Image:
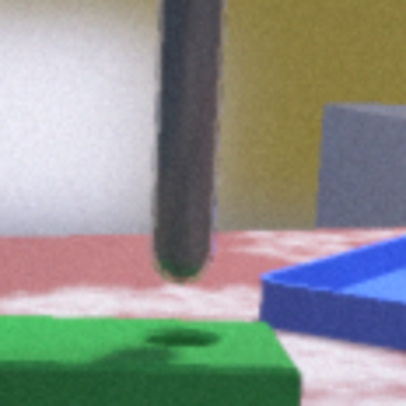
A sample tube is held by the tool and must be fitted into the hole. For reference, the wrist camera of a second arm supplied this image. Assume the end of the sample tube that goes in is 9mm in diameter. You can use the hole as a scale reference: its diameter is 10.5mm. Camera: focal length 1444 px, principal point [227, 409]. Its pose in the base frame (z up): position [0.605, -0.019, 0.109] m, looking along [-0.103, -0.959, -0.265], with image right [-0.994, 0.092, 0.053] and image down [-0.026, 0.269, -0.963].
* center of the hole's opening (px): [179, 337]
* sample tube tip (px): [180, 283]
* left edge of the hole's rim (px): [142, 335]
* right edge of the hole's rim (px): [216, 338]
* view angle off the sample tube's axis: 80°
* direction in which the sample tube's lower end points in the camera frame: [-0.05, 0.96, 0.26]
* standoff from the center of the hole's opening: 0.0080 m
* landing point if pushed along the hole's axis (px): [177, 340]
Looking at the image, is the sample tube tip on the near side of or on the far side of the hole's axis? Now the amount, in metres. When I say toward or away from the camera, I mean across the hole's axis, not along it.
Can't tell exactly from this view: somewhere between 0.0070 m to the near side and 0.0030 m to the far side. I'd look again from closer, or from another side.
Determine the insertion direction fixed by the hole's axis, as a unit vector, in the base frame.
[0.00, 0.00, -1.00]
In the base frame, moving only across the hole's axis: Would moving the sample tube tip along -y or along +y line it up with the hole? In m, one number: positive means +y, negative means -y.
-0.0020
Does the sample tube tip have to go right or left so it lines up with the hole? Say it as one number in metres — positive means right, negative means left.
0.0002
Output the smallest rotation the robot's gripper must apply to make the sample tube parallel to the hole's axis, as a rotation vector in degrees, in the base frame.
[0, 0, 0]
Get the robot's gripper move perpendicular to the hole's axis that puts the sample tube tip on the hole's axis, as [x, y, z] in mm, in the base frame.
[-0.3, -2.0, 0.0]
